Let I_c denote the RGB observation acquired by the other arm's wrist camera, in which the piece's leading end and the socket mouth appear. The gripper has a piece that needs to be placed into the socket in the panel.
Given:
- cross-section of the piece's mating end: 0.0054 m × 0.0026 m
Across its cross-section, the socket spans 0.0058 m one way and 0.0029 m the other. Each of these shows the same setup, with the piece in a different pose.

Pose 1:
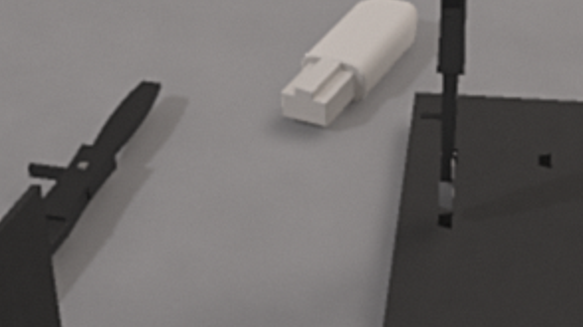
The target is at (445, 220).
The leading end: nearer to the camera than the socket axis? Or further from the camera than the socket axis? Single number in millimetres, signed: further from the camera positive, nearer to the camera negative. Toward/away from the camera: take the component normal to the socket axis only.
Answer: 0.0

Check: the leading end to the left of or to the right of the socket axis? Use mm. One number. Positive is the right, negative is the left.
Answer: 0.0
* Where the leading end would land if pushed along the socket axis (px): (445, 220)
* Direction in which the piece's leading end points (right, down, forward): [-0.04, 0.85, 0.53]
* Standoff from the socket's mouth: 4.6 mm

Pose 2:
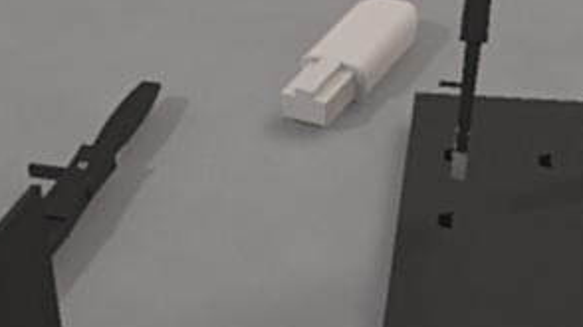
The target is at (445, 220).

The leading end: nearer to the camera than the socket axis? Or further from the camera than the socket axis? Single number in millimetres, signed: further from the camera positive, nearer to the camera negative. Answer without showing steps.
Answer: 0.4

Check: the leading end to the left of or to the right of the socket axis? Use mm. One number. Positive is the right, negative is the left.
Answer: 2.2
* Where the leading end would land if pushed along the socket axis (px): (456, 219)
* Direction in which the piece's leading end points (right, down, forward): [-0.09, 0.84, 0.53]
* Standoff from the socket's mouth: 11.4 mm

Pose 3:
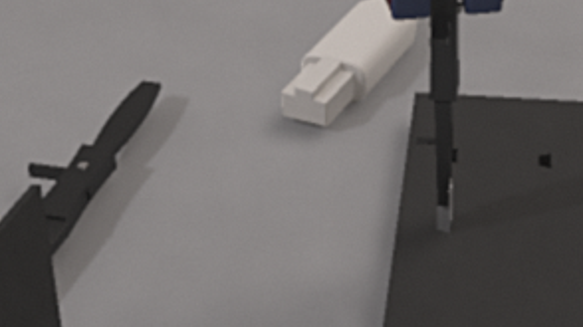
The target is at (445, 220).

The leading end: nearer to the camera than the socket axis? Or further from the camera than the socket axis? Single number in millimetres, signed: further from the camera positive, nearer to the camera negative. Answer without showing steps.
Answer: -1.7

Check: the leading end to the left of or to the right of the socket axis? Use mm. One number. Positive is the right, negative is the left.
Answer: -0.1
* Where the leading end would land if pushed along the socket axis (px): (444, 225)
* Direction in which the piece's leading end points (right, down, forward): [-0.01, 0.84, 0.54]
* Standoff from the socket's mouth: 0.2 mm

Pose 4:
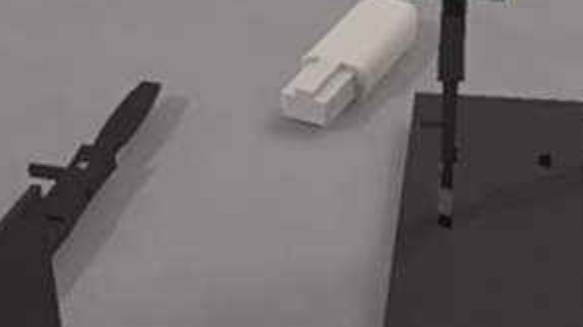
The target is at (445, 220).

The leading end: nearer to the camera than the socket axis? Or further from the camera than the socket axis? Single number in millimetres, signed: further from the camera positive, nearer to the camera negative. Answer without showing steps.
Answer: 1.5

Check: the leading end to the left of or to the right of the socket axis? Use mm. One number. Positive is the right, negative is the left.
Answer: -0.1
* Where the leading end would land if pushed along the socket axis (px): (444, 215)
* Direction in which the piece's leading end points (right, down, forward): [-0.04, 0.86, 0.52]
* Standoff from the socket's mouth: 1.8 mm

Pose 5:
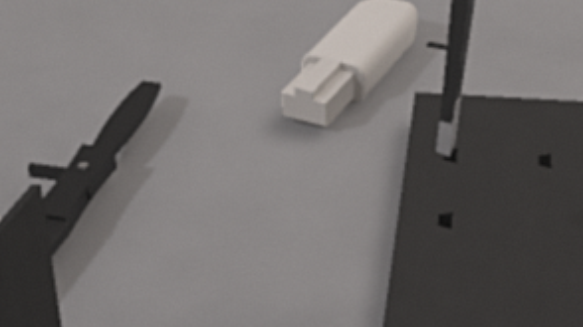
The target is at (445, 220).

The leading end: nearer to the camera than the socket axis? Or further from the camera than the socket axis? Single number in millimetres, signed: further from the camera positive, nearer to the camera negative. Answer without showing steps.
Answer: -11.1

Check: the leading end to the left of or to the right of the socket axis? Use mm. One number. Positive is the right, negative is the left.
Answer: -0.5
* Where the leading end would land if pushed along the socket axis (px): (440, 254)
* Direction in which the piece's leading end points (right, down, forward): [-0.11, 0.90, 0.43]
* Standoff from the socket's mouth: 24.6 mm

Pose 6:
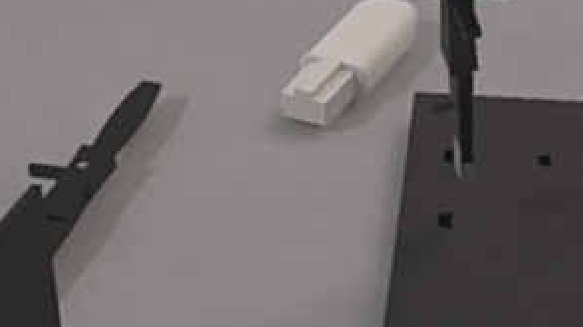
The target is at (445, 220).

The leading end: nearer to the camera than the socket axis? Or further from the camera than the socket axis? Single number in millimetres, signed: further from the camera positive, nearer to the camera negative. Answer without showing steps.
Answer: 0.2

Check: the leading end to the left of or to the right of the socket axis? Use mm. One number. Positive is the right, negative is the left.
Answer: 3.4
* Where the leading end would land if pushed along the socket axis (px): (462, 220)
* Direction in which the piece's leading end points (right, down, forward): [0.03, 0.68, 0.73]
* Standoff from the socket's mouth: 11.5 mm

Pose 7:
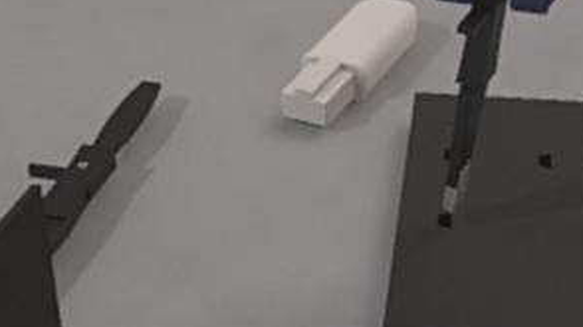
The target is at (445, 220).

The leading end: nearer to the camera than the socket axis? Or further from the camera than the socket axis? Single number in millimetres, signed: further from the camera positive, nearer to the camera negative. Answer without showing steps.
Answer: 0.0

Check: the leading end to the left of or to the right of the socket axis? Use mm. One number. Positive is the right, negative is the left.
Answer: 1.3
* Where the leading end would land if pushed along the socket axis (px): (451, 220)
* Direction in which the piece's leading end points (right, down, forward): [-0.14, 0.79, 0.60]
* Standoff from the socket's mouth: 3.9 mm

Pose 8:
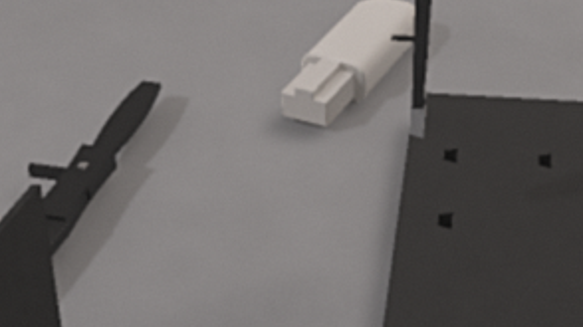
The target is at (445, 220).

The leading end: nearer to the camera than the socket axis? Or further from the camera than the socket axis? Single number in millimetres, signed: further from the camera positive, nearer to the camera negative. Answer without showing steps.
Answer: -1.6

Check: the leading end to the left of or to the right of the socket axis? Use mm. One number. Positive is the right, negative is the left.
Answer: -6.1
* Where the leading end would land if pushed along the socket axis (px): (414, 224)
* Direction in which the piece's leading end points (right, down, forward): [-0.06, 0.83, 0.55]
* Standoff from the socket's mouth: 22.5 mm
